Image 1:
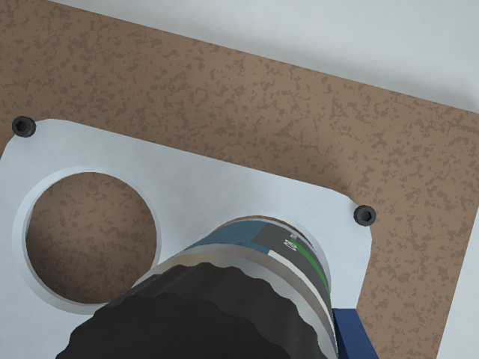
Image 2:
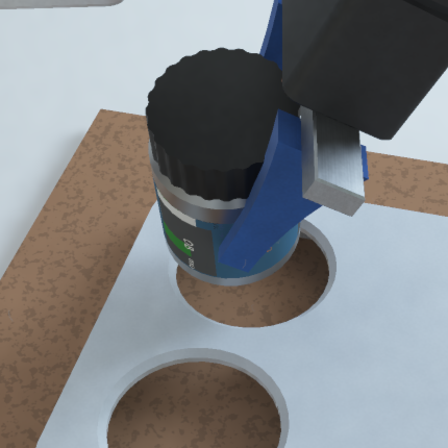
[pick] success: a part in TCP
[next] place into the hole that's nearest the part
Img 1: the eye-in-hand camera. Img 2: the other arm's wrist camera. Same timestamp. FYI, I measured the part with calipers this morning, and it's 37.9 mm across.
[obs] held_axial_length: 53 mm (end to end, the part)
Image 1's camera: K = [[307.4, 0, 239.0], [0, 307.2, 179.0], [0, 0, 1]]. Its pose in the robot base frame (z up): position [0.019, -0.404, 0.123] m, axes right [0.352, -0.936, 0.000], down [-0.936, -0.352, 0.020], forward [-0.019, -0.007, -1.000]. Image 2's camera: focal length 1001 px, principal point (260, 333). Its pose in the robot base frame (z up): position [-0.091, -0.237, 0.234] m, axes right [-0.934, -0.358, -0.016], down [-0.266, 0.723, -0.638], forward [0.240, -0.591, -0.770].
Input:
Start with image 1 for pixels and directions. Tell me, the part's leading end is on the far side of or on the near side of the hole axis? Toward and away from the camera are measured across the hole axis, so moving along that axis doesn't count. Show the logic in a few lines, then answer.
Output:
Image 1: leading end at (258, 284), hole at (256, 284)
Image 2: leading end at (232, 230), hole at (252, 264)
Let g be the gap along the axis, d the offset away from image 1's camera, and s the offset to the right in image 1
s ≈ 0.5 mm
In image 1 it looks 0.1 mm out along the axis: 0.35 g + 0.94 d - 0.01 s = 0.1
In image 2 it looks 9.8 mm out along the axis: 0.69 g + 0.09 d + 0.72 s = 9.8
Solving: g = 14.4 mm, d = -5.2 mm
=> Near side

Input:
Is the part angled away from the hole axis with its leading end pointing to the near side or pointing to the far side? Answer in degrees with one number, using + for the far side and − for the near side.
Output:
2
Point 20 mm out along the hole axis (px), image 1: (260, 312)
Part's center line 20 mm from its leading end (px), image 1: (242, 317)
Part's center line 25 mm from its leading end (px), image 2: (228, 178)
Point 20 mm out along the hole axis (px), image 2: (250, 214)
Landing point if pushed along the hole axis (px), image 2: (234, 265)
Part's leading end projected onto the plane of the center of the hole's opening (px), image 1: (255, 268)

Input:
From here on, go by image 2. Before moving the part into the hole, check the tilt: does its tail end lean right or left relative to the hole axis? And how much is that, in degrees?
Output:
1° left

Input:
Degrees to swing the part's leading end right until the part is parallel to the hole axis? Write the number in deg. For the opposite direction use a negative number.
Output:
-1
